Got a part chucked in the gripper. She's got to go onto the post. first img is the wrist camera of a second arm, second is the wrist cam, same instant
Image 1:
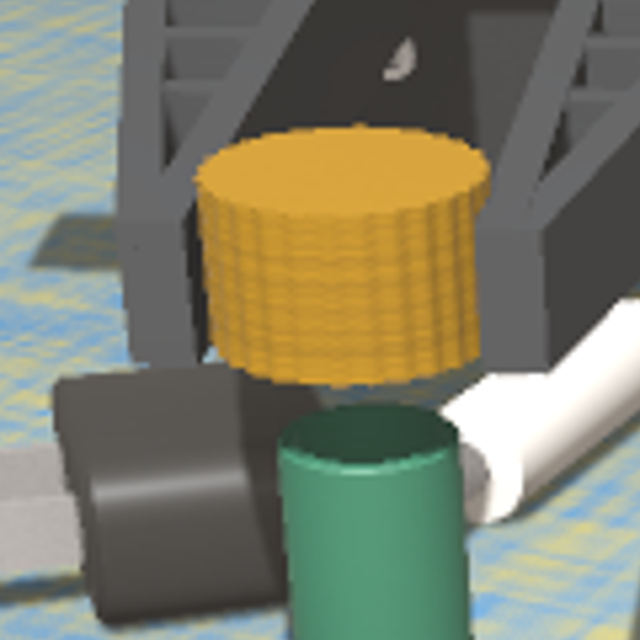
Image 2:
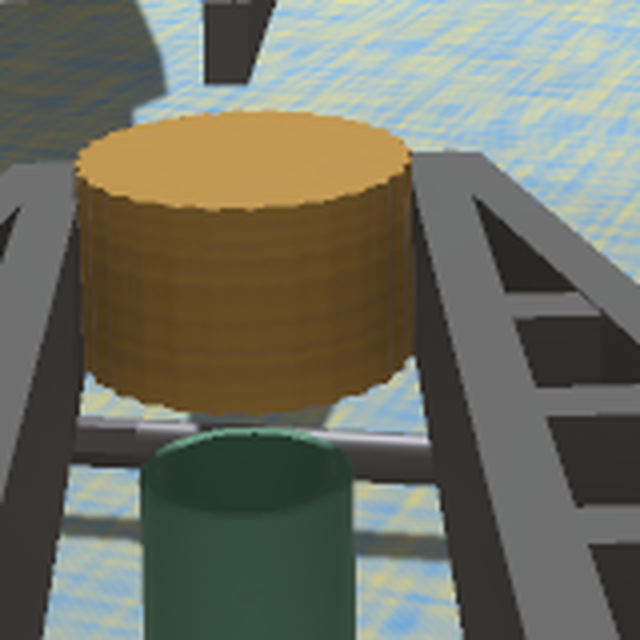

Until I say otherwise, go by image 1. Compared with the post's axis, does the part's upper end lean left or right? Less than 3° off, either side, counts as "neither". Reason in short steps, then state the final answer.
Leading end at (356, 334)
10 mm back along its center line: (345, 192)
If it were straight, that would be at (345, 192)
The difference has a component of 0.0 px left
At about 15.31 px/mm, that's 0.0 / 15.31 = 0.0 mm
Its upper end leans asin(0.0 / 10) = 0° that way
Final answer: neither
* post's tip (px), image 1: (368, 435)
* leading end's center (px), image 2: (248, 349)
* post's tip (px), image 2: (246, 468)
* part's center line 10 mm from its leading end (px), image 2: (244, 182)
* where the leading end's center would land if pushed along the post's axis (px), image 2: (251, 468)
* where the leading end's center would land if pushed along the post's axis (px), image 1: (364, 435)
